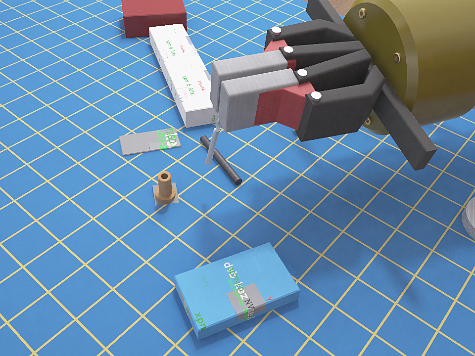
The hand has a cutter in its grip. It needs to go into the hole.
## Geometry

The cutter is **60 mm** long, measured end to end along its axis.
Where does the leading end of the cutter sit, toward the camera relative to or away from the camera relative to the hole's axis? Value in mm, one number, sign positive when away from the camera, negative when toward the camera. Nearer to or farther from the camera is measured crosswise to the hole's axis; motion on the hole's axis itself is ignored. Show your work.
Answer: Leading end at (208, 163), hole at (164, 176)
Gap along the axis ≈ 4.5 mm
Pushed straight in, it lands at (207, 168)
Its miss has a component of 7.8 px away from the camera
Scale that way ≈ 1.45 px/mm
Offset = 7.8 / 1.45 = 5.4 mm
So: 5.4
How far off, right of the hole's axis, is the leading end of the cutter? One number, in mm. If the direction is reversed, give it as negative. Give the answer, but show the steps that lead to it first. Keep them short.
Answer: Leading end at (208, 163), hole at (164, 176)
Gap along the axis ≈ 4.5 mm
Pushed straight in, it lands at (207, 168)
Its miss has a component of 43.3 px right
Scale that way ≈ 1.8 px/mm
Offset = 43.3 / 1.8 = 24.1 mm
So: 24.1
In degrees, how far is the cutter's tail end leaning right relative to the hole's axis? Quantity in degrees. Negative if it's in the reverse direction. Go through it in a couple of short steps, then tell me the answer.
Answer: Leading end at (208, 163)
30 mm back along its center line: (217, 126)
If it were straight, that would be at (210, 128)
The difference has a component of 8.0 px right
At about 1.97 px/mm, that's 8.0 / 1.97 = 4.1 mm
Its tail end leans asin(4.1 / 30) = 8° that way, so its leading end points left
So: 8
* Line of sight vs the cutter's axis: 41 degrees
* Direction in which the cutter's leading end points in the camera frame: [-0.21, 0.61, 0.76]
